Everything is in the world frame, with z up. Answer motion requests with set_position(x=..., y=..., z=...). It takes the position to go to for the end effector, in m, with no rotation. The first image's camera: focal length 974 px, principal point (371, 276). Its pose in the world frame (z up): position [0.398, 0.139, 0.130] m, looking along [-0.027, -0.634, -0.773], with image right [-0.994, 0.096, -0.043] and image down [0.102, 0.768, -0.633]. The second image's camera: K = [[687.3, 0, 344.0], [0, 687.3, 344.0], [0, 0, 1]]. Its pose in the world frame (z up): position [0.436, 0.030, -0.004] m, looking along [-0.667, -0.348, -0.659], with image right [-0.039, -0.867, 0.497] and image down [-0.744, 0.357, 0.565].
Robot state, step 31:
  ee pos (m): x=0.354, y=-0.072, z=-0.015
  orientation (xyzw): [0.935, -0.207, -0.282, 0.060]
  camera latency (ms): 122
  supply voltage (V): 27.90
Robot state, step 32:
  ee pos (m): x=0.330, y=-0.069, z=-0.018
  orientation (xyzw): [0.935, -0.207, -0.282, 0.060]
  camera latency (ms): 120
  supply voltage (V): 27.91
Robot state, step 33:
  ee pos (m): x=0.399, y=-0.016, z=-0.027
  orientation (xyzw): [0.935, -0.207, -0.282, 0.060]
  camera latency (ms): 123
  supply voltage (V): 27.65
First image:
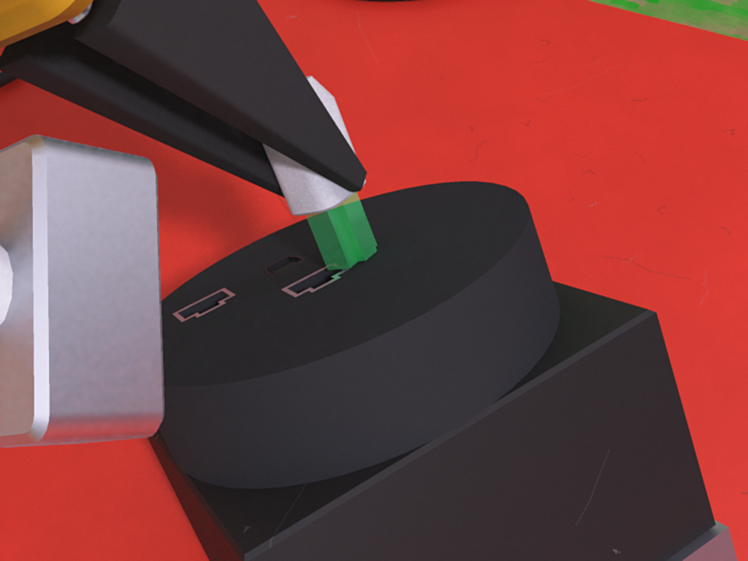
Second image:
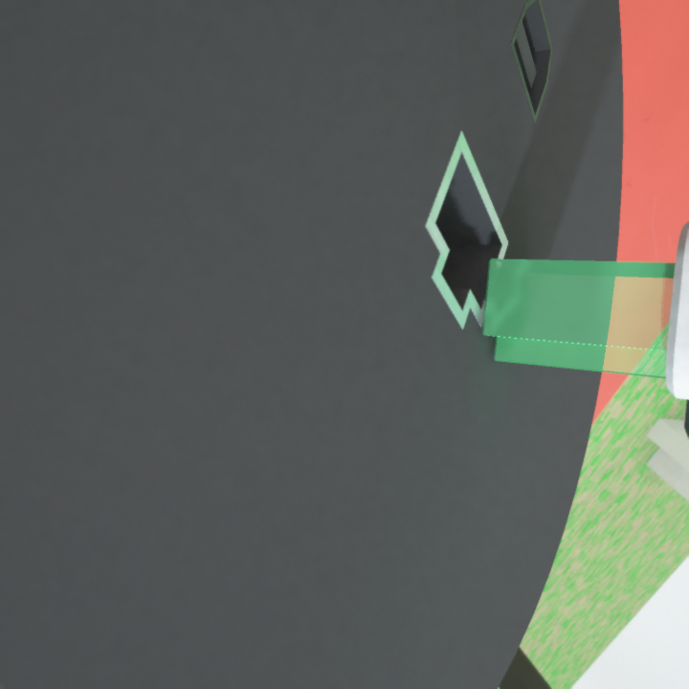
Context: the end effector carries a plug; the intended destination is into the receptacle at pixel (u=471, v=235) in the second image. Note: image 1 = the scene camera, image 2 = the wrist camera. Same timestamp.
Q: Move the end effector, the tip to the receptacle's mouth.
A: set_position(x=0.408, y=-0.011, z=-0.027)

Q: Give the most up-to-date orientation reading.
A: [0.935, -0.207, -0.282, 0.060]

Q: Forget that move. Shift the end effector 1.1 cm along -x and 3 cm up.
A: set_position(x=0.388, y=-0.016, z=0.003)

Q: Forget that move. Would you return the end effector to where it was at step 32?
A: set_position(x=0.330, y=-0.069, z=-0.018)
